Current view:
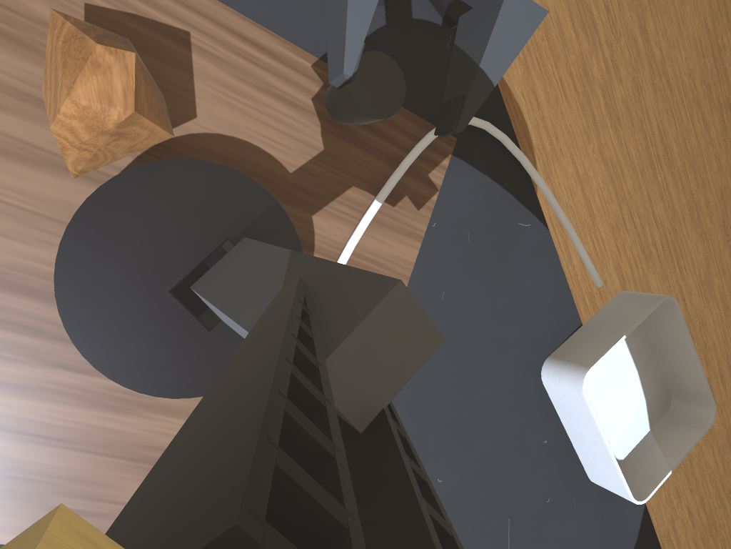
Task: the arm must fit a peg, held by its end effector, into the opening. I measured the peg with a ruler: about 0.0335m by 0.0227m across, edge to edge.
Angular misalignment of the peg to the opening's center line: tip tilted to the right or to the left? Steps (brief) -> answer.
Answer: Tip at (234, 279)
50 mm back along its center line: (270, 298)
If it were straight, that would be at (262, 289)
The difference has a component of 7.6 px to the right
At about 2.55 px/mm, that's 7.6 / 2.55 = 3.0 mm
Its tail end leans asin(3.0 / 50) = 3° that way, so its tip points to the left
So: left
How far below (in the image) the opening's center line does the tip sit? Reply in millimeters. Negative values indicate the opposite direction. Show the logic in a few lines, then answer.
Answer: Tip at (234, 279), opening at (219, 284)
Gap along the axis ≈ 16.5 mm
Pushed straight in, it lands at (226, 277)
Its miss has a component of 7.0 px toward the top of the picture
Scale that way ≈ 2.03 px/mm
Offset = 7.0 / 2.03 = 3.4 mm
So: -3.4
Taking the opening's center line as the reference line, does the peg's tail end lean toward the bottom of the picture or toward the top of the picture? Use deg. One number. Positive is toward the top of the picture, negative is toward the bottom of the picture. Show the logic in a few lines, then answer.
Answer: Tip at (234, 279)
50 mm back along its center line: (270, 298)
If it were straight, that would be at (262, 289)
The difference has a component of 9.5 px toward the bottom of the picture
At about 2.59 px/mm, that's 9.5 / 2.59 = 3.7 mm
Its tail end leans asin(3.7 / 50) = 4° that way, so its tip points toward the top of the picture
So: -4
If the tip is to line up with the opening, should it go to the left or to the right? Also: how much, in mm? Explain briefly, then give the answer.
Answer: Tip at (234, 279), opening at (219, 284)
Gap along the axis ≈ 16.5 mm
Pushed straight in, it lands at (226, 277)
Its miss has a component of 7.6 px to the right
Scale that way ≈ 2.06 px/mm
Offset = 7.6 / 2.06 = 3.7 mm
So: 3.7 mm left
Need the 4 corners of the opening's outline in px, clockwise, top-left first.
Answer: (171, 291), (228, 239), (263, 277), (209, 329)
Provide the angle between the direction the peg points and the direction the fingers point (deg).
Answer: 27
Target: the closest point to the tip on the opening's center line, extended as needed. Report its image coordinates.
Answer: (226, 287)
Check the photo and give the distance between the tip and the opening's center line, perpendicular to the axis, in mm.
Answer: 5.0
